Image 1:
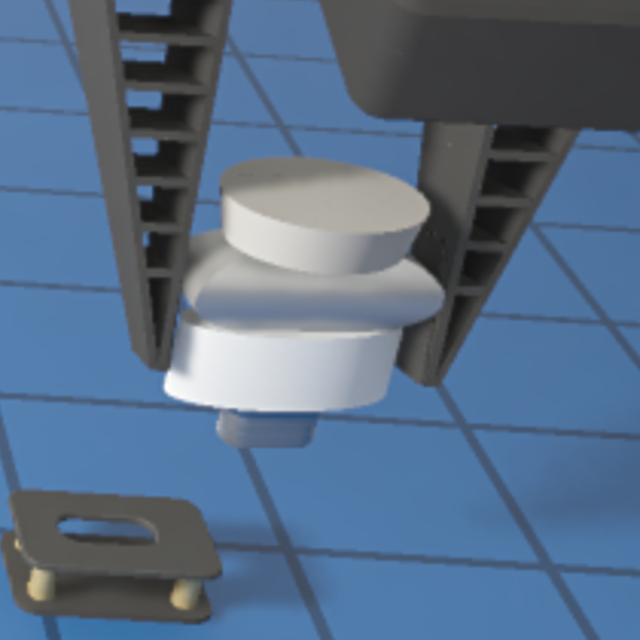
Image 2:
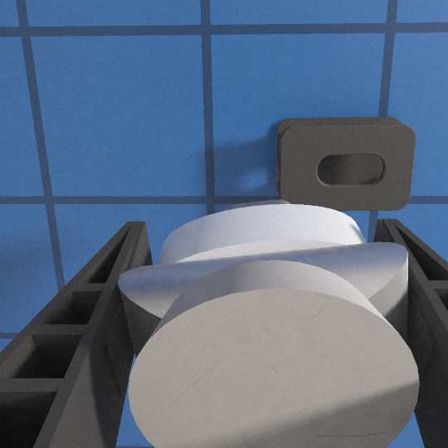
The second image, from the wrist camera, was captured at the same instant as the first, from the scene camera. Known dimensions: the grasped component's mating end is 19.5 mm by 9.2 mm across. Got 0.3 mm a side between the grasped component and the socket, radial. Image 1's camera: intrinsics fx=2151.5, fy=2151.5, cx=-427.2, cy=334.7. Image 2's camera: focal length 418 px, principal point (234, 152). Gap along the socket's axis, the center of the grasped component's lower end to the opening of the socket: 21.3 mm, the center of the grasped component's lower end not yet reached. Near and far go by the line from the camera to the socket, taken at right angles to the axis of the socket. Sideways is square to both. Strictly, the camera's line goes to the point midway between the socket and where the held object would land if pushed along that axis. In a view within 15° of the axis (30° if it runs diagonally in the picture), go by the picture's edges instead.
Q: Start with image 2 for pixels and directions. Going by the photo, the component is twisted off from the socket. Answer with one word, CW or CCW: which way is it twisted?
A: CCW
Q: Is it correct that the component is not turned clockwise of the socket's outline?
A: Yes
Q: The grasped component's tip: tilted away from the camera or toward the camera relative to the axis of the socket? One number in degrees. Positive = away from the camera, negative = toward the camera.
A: -1
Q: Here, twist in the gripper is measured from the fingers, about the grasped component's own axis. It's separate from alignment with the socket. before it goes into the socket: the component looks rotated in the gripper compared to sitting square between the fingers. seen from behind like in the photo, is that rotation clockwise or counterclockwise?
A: counterclockwise
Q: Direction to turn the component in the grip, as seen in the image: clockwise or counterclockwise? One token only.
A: clockwise
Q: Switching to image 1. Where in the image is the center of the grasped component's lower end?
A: (263, 437)
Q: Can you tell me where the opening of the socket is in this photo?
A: (107, 529)
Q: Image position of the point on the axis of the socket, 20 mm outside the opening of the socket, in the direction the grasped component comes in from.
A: (125, 448)
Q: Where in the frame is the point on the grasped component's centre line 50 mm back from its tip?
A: (318, 216)
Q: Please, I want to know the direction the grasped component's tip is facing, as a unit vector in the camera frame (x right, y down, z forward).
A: [-0.06, 0.87, 0.48]
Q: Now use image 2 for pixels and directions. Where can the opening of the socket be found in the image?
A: (350, 170)
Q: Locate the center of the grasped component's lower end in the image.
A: (257, 216)
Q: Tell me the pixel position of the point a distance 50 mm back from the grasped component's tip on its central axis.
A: (269, 368)
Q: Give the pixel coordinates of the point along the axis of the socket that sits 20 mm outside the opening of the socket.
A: (369, 195)
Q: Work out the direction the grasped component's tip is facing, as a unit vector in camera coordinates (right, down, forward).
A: [0.02, -0.30, 0.95]
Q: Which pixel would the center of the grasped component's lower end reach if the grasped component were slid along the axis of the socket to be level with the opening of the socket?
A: (255, 187)
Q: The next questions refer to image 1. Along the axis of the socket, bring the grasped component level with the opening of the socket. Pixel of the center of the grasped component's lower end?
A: (241, 522)
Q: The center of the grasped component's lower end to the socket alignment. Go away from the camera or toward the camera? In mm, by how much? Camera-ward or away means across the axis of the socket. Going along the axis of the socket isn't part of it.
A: toward, 14.8 mm
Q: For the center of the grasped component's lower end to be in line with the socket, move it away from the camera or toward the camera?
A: toward
